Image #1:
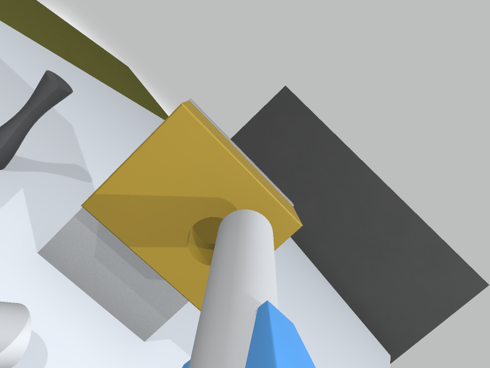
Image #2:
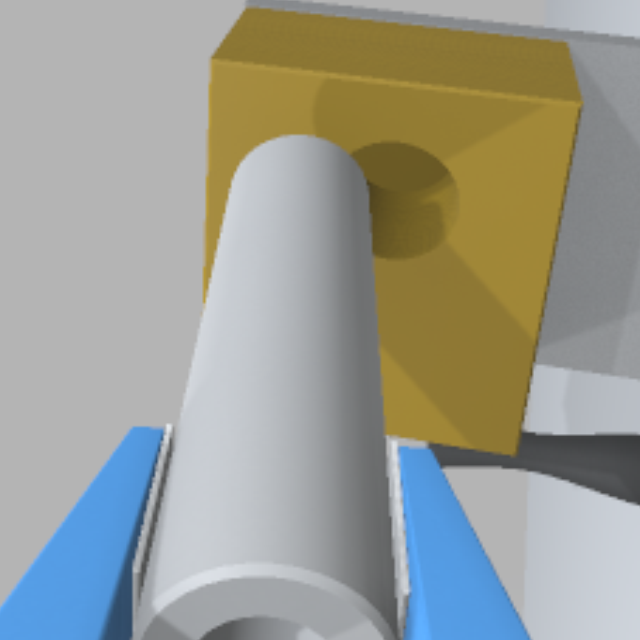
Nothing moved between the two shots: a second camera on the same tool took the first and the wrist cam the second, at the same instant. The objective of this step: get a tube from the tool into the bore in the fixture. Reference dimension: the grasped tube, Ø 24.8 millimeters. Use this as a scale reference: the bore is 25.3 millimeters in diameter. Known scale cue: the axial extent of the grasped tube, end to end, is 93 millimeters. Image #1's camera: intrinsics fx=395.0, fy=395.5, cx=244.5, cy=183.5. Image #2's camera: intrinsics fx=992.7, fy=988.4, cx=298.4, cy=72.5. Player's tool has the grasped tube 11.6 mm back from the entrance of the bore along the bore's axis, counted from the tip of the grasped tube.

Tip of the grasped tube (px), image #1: [245, 234]
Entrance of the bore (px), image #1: [213, 241]
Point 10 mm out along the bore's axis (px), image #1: [212, 250]
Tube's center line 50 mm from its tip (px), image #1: [240, 305]
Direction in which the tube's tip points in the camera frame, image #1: [0.03, -0.34, 0.94]
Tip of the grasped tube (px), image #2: [299, 198]
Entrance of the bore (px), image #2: [392, 202]
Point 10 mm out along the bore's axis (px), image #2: [388, 228]
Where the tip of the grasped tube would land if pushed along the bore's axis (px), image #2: [309, 169]
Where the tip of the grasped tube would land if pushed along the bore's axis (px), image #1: [244, 225]

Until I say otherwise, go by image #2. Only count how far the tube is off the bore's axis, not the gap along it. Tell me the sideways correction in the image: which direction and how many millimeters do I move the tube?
Right, 16.8 mm

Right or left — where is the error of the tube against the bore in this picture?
Left

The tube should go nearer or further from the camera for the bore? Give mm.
Further, 2.6 mm.

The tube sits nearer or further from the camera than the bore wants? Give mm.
Nearer, 2.6 mm.
